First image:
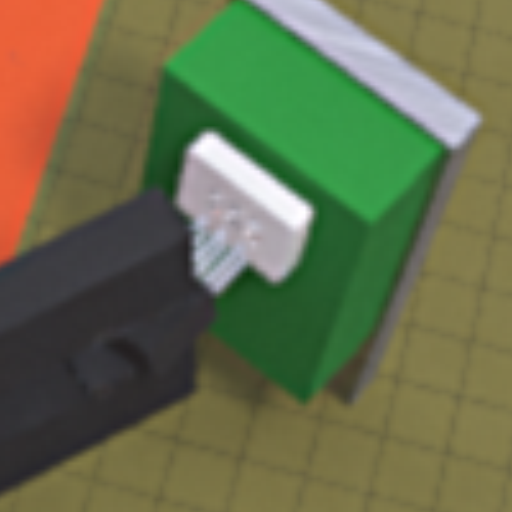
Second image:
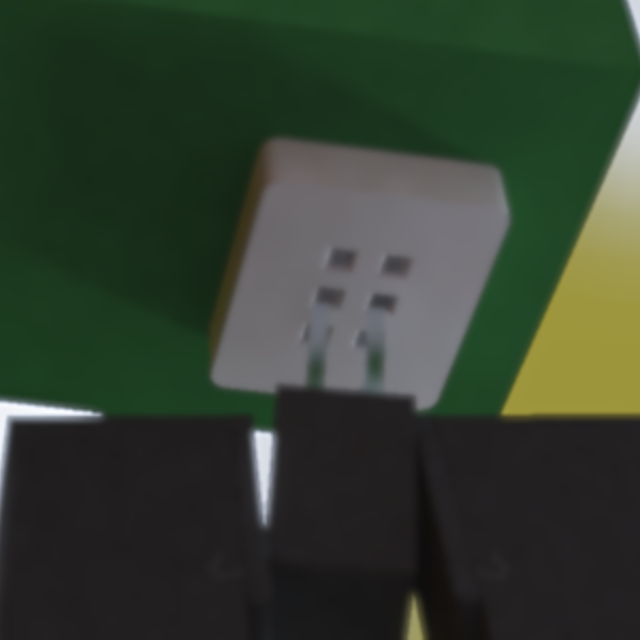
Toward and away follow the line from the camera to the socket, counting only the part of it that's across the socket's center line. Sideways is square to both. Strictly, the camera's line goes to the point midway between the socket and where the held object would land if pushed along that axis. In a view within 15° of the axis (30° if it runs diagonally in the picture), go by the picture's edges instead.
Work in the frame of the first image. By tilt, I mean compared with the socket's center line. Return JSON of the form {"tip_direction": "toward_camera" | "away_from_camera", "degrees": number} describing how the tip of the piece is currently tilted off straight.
{"tip_direction": "toward_camera", "degrees": 7}

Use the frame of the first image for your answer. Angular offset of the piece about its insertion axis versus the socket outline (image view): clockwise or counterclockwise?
counterclockwise

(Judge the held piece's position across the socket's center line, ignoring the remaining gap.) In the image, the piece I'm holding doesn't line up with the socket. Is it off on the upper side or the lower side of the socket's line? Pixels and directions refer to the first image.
lower

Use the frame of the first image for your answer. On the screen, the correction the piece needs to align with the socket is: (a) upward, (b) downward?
(a) upward

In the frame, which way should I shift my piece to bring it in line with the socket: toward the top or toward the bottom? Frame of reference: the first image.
top
